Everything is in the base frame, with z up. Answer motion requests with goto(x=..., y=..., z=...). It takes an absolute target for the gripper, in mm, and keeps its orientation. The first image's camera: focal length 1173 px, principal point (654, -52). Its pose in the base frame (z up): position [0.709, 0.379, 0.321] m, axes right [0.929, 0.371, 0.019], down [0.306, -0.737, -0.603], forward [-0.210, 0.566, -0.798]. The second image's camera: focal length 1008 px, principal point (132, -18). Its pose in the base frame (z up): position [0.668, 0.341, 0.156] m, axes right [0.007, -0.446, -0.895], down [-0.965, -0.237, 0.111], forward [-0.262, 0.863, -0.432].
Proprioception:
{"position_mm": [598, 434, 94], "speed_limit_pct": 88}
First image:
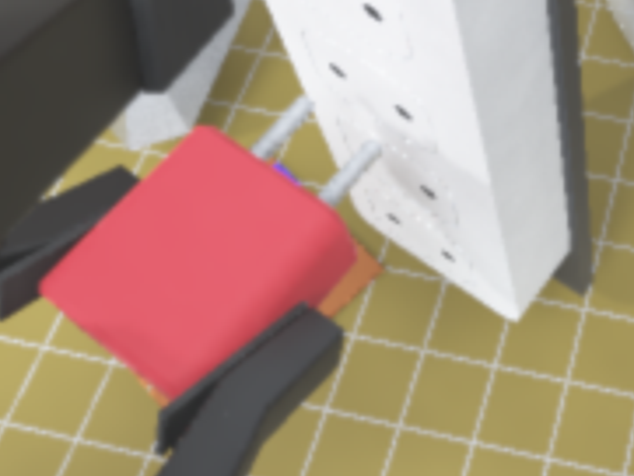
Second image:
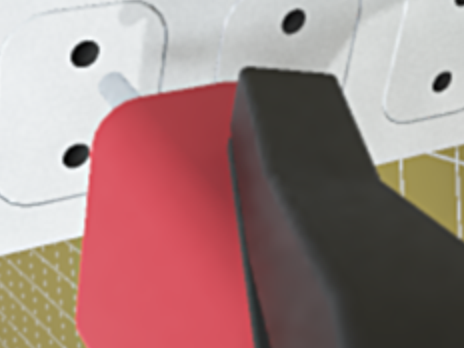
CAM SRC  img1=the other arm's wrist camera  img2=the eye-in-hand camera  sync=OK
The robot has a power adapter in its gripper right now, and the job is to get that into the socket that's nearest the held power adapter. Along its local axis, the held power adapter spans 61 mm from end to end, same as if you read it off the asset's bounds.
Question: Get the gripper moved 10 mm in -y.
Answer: goto(x=598, y=424, z=94)
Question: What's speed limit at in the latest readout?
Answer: 88%
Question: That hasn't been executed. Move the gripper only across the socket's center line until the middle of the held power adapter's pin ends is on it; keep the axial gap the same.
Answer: goto(x=598, y=434, z=94)
